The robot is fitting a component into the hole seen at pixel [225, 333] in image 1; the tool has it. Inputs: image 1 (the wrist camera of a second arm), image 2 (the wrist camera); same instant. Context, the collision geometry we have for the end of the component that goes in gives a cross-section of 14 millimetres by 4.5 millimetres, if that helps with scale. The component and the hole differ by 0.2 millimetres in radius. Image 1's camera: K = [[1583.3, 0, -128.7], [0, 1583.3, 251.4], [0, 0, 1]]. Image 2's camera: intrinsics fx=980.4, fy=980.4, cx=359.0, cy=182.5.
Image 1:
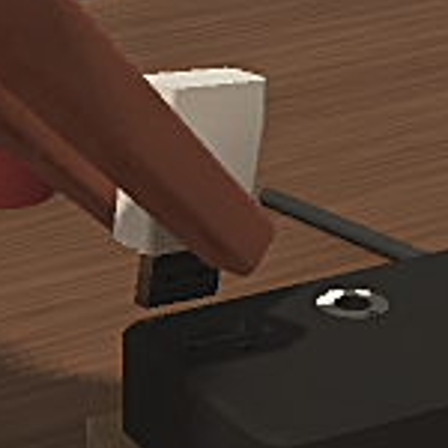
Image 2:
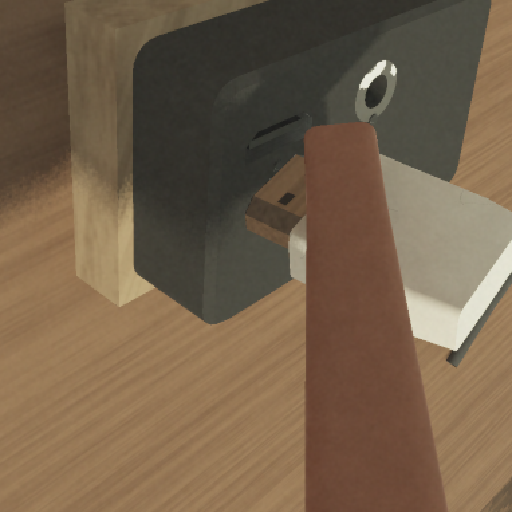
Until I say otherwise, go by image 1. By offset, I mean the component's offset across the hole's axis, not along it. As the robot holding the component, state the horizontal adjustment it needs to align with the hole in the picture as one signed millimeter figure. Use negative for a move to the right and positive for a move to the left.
-8.0 mm
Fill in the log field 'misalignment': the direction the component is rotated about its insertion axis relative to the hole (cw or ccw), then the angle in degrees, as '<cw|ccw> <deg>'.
ccw 12.3
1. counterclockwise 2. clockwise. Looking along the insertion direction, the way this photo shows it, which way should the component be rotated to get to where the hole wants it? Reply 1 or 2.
2
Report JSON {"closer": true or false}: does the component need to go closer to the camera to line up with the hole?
{"closer": false}
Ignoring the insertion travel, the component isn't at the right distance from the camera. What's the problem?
It's too close to the camera.
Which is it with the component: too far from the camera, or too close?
Too close to the camera, 5.8 mm.
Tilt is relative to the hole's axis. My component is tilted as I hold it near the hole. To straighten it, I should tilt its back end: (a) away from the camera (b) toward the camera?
b
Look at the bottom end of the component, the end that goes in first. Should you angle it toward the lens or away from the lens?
away
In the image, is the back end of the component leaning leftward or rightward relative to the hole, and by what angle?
Rightward, 6.8°
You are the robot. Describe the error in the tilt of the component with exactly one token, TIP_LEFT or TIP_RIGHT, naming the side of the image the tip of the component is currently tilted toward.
TIP_LEFT
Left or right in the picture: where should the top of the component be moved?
Left
